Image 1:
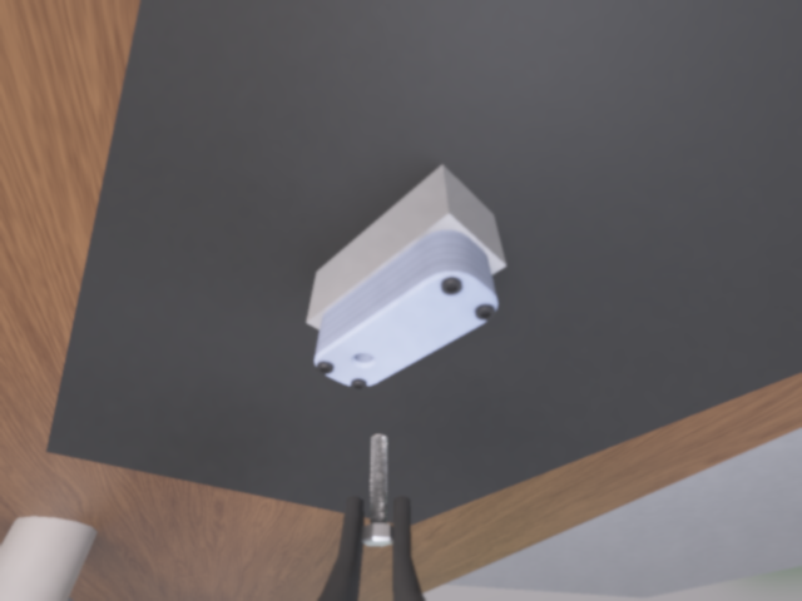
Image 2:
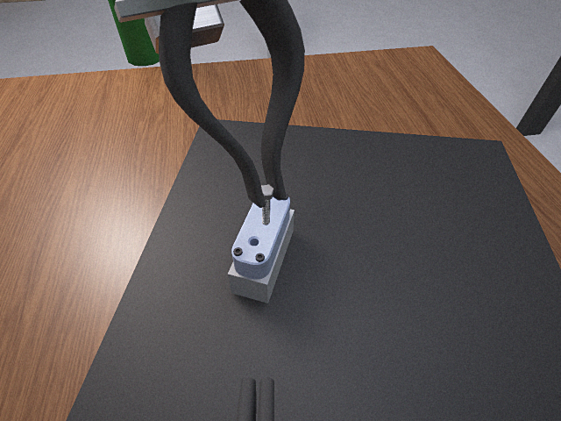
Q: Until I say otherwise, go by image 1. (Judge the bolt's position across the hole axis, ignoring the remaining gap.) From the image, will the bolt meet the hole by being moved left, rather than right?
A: Yes
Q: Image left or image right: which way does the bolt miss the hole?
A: Image right
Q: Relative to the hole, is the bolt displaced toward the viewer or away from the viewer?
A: Away from the viewer
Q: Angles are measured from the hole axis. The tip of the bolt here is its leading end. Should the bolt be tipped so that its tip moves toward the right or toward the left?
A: Its tip should move toward the right.
